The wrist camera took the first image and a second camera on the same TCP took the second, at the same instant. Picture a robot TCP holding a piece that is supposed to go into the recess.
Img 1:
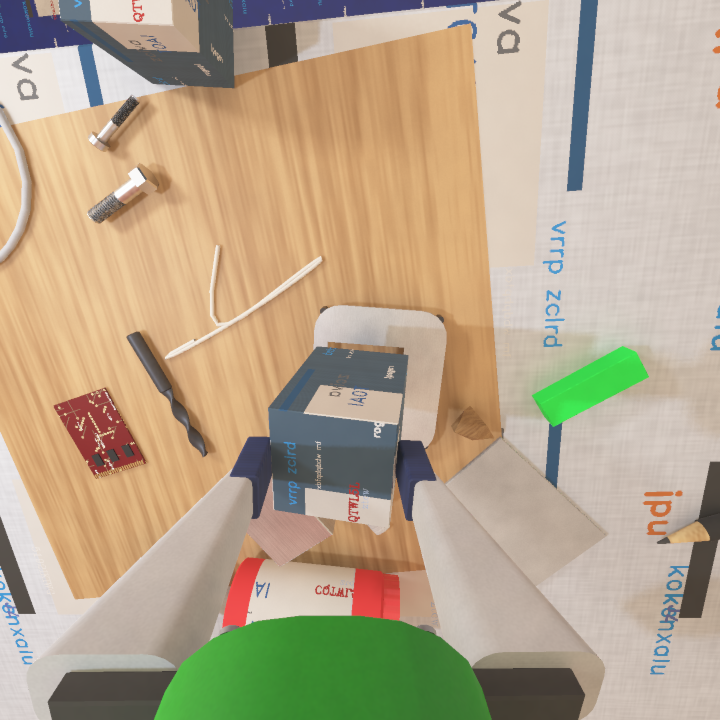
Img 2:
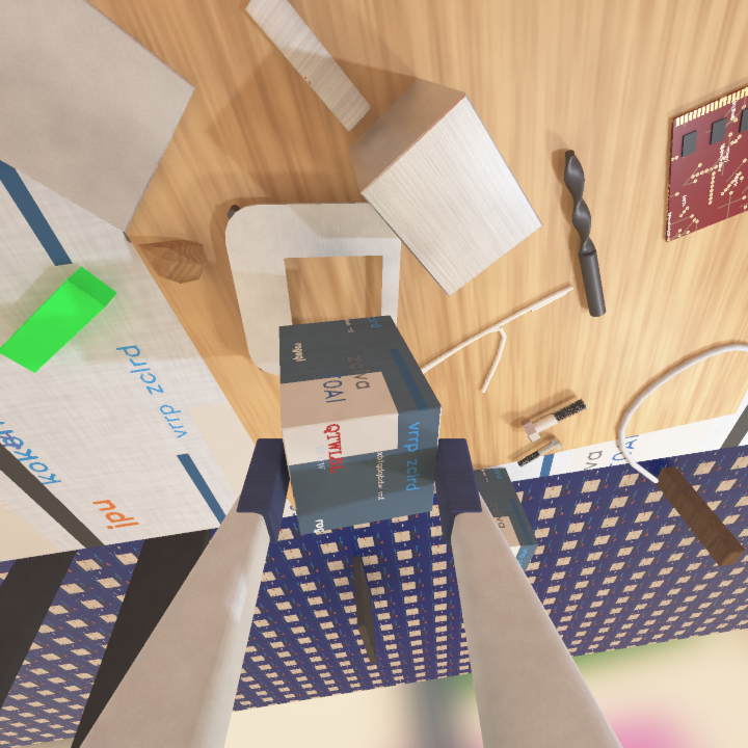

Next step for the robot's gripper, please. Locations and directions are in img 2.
Swing the piece's rear end 5.7 degrees left and 5.9 degrees away from the camera, pivoting on its leading end. Move the piece 10.5 mm toward the camera. Then guide it straight in.
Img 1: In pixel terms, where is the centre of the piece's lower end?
[360, 391]
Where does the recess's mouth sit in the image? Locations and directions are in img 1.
[363, 380]
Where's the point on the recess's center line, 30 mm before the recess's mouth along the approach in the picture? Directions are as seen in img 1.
[360, 396]
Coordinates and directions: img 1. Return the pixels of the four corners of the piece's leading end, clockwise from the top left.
[317, 345], [408, 354], [401, 435], [317, 424]
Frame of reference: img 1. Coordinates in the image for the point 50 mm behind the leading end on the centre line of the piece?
[342, 439]
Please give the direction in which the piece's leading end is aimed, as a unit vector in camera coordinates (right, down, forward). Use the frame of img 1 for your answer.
[0.16, -0.36, 0.92]
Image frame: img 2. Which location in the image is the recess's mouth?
[335, 300]
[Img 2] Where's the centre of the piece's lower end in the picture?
[339, 367]
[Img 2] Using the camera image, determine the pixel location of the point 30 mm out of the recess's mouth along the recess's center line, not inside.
[337, 329]
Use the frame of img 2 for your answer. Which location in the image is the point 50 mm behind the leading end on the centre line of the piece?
[355, 433]
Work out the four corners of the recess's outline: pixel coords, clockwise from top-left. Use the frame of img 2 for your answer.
[283, 258], [382, 255], [380, 337], [294, 341]
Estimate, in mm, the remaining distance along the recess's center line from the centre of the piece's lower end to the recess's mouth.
48.9 mm
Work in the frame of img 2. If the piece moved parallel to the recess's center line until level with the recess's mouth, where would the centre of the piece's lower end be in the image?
[336, 316]
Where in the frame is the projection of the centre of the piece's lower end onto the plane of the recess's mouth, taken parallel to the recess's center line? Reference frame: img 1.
[364, 366]
